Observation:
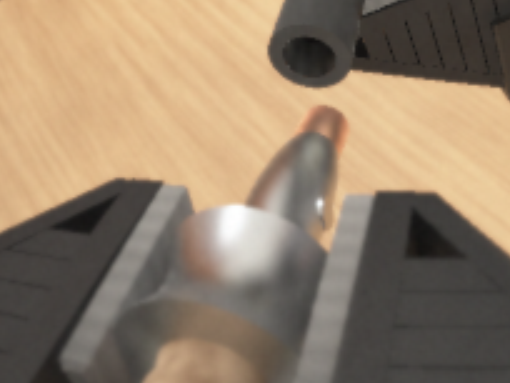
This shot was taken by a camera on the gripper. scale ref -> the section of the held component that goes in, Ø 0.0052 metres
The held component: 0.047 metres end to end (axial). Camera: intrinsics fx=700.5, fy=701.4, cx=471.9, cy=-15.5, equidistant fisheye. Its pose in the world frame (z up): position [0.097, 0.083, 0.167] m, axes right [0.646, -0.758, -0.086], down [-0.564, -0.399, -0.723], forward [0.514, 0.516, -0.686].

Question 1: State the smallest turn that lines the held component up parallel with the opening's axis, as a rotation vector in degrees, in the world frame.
[13, -15, -1]
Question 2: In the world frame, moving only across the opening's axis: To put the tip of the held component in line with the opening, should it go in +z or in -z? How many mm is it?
3 mm +z
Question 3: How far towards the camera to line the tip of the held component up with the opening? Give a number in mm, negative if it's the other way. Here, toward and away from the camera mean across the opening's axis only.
+2
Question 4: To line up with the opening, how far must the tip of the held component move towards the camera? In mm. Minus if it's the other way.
+2
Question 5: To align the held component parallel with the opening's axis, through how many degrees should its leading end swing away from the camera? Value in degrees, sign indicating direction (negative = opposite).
-19
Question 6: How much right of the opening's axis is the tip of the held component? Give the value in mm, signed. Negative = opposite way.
+3
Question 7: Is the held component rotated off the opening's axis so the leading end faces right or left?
Right
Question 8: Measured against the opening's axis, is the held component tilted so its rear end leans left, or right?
Left
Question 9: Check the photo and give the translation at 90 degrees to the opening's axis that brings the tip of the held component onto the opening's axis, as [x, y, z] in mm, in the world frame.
[-1.4, 2.2, 2.8]
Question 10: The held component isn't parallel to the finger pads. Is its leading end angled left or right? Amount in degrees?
0°
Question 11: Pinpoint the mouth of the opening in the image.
(309, 57)
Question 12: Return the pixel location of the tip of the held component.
(325, 126)
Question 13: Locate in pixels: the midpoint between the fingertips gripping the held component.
(271, 218)
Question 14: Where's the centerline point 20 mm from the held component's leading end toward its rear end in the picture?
(273, 242)
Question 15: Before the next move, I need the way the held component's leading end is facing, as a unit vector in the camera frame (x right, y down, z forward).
[0.03, -0.28, 0.96]
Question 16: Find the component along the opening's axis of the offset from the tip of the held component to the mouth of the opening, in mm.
8
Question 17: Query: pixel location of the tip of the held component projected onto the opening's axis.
(295, 108)
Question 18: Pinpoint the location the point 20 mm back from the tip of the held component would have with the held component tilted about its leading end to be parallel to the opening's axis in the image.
(292, 296)
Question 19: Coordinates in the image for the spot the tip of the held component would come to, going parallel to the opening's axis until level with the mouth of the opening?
(336, 75)
